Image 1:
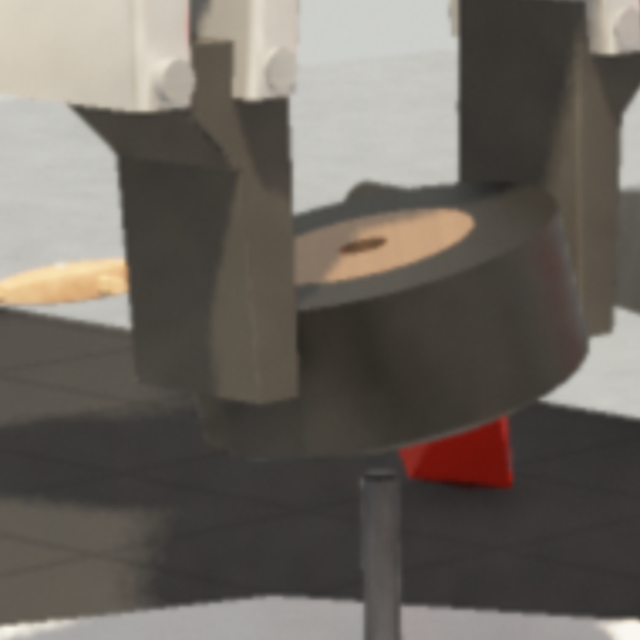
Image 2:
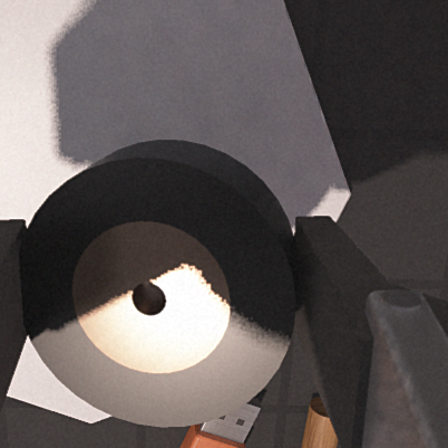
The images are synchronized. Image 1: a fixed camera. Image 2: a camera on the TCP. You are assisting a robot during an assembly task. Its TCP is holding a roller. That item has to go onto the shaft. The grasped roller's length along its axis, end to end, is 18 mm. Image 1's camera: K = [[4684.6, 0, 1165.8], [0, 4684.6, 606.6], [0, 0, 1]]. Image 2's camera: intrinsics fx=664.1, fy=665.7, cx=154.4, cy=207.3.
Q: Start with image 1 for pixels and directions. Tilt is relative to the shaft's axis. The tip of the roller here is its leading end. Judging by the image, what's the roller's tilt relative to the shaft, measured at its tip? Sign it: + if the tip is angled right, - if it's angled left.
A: 12°

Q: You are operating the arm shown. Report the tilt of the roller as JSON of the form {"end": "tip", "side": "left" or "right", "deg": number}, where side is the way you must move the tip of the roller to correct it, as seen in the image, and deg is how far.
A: {"end": "tip", "side": "left", "deg": 12}

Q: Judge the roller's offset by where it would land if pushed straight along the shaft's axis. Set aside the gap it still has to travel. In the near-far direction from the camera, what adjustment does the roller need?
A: Move it nearer the camera.

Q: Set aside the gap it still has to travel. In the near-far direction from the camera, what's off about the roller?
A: It's too far from the camera.

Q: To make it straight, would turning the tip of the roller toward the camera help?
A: Yes

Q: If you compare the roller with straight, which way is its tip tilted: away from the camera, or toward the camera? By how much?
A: Away from the camera, 6 degrees
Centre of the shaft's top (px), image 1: (379,472)
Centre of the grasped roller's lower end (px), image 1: (399,392)
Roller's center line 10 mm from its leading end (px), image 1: (378,310)
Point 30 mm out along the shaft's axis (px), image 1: (374,213)
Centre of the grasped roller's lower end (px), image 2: (171,261)
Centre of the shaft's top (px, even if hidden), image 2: (154,242)
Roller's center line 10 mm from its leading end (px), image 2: (159,281)
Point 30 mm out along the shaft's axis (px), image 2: (153,319)
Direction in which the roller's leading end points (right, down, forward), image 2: [0.23, -0.26, 0.94]
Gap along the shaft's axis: 0.89 cm
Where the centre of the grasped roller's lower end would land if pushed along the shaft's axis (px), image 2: (170,242)
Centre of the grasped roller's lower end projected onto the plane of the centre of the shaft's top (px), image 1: (400,467)

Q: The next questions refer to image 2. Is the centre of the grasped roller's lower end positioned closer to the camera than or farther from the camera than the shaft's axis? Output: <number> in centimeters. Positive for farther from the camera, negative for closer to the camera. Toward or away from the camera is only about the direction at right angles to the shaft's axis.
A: 0.01
